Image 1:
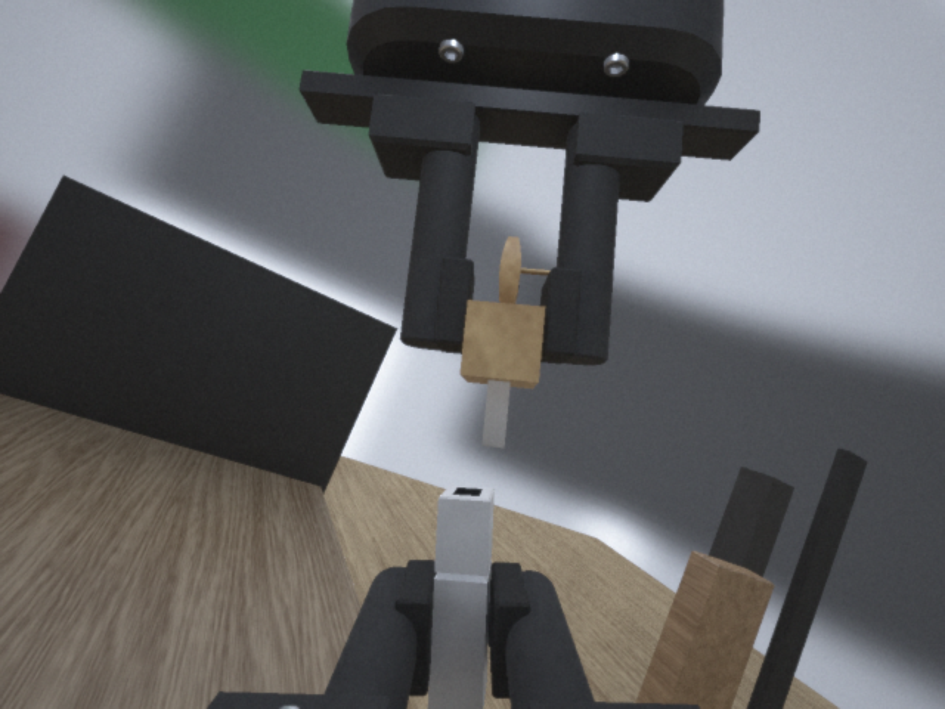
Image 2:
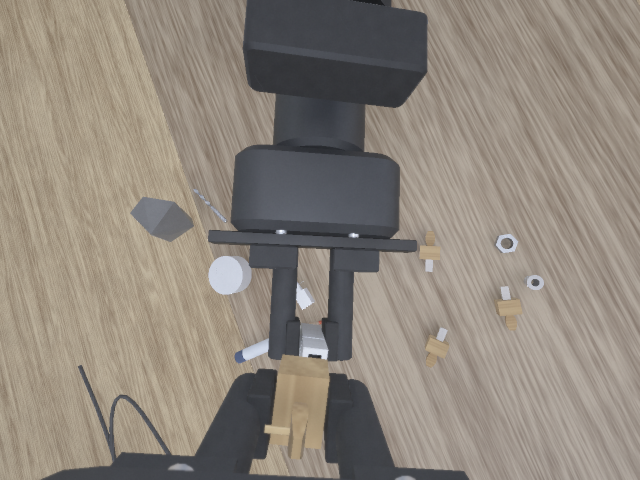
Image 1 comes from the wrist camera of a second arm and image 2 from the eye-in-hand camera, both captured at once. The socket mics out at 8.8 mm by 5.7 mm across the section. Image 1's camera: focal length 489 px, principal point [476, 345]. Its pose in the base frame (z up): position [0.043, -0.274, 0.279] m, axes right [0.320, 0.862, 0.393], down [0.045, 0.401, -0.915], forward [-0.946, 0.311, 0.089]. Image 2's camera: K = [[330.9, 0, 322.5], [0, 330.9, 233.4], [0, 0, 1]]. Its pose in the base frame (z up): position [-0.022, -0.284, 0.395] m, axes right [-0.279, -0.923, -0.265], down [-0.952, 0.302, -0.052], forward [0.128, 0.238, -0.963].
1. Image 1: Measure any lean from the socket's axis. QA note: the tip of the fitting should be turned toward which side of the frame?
Right
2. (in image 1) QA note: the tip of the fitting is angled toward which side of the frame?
Left
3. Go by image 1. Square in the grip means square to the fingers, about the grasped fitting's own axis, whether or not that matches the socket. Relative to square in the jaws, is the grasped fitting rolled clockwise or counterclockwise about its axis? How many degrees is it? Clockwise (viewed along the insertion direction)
clockwise, 3°
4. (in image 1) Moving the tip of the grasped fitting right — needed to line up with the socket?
no
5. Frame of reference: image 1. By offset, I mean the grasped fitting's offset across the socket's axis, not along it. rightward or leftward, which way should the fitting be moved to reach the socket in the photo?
leftward
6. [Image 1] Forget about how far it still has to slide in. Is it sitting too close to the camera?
Yes
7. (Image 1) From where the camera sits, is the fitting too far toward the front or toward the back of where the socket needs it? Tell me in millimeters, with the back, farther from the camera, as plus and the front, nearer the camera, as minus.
-1.3 mm
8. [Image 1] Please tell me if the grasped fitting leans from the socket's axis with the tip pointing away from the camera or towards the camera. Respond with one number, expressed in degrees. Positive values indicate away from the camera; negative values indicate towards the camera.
-2
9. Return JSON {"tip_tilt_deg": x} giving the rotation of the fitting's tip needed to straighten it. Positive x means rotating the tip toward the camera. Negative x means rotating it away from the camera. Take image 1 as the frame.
{"tip_tilt_deg": -2}
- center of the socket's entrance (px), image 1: [468, 491]
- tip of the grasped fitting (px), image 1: [493, 446]
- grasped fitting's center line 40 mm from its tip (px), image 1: [510, 267]
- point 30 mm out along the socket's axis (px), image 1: [474, 353]
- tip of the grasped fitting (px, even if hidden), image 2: [302, 370]
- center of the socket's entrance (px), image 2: [313, 365]
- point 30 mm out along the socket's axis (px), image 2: [319, 399]
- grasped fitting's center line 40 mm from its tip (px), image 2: [297, 433]
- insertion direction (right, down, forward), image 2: [-0.09, 0.02, 1.00]
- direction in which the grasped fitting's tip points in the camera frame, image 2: [-0.03, -0.01, 1.00]
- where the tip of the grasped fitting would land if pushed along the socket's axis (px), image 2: [301, 361]
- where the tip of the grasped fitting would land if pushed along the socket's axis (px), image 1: [491, 493]
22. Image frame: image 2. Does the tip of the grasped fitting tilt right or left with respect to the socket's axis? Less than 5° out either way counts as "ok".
ok
